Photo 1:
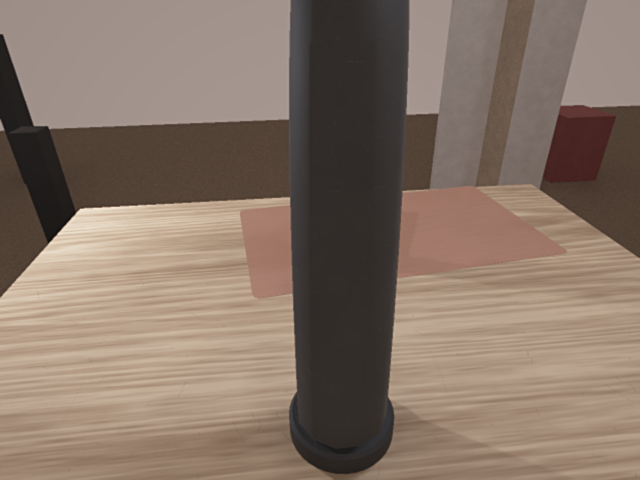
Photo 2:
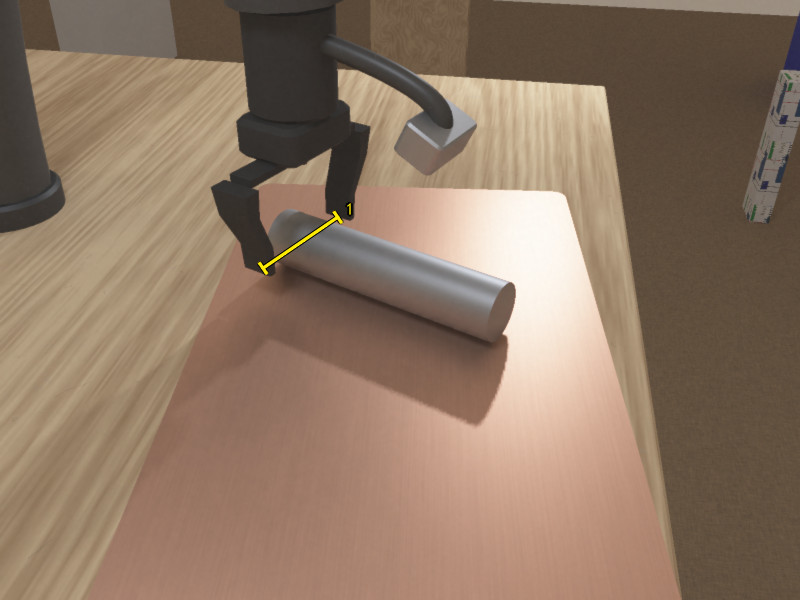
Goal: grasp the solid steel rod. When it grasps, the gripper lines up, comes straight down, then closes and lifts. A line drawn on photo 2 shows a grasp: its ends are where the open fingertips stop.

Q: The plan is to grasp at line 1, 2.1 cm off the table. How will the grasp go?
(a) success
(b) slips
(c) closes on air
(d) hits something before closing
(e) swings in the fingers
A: e
